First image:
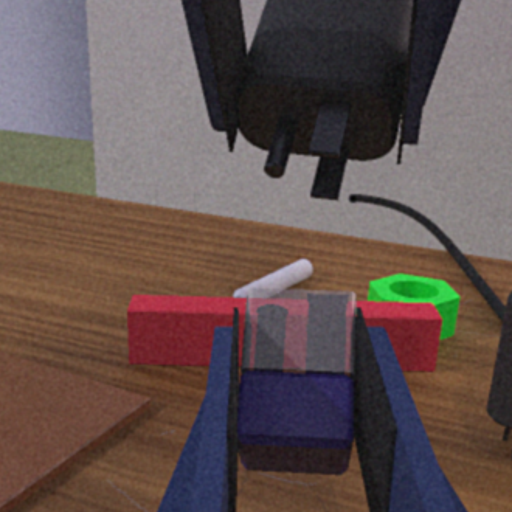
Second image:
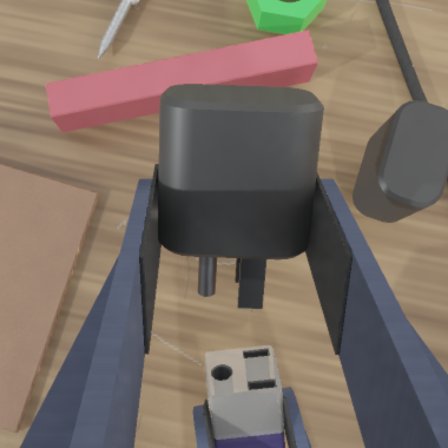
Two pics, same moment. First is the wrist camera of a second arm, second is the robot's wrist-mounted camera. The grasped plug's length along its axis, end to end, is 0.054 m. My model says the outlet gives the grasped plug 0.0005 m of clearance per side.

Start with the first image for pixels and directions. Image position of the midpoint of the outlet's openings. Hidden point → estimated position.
(301, 313)
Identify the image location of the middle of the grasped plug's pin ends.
(300, 174)
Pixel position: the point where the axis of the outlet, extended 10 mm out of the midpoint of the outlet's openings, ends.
(303, 270)
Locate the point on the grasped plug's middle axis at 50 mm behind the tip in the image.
(339, 28)
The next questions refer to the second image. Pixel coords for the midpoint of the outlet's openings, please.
(241, 370)
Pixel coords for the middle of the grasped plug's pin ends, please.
(228, 294)
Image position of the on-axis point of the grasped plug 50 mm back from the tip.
(240, 108)
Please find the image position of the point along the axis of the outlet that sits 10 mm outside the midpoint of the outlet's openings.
(239, 344)
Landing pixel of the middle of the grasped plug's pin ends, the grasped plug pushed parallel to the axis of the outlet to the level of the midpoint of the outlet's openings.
(237, 381)
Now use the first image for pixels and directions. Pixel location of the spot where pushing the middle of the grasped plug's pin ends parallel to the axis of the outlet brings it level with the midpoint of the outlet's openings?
(293, 302)
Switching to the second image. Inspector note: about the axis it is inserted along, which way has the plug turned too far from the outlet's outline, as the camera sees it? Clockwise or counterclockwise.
clockwise
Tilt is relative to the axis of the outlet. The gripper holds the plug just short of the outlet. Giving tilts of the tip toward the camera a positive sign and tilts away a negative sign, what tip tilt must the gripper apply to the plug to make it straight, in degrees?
-6°
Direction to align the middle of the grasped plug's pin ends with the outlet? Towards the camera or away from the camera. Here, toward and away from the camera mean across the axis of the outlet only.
Away
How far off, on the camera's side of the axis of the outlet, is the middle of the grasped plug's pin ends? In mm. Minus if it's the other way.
4.4
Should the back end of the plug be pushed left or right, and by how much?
Left, 8°
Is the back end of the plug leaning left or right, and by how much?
Right, 8°
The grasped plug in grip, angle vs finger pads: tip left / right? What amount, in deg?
Left, 2°
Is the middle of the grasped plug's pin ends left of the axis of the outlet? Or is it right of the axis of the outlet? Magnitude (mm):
Left, 1.5 mm
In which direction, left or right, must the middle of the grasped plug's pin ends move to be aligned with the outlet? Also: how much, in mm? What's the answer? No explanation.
Right, 1.5 mm
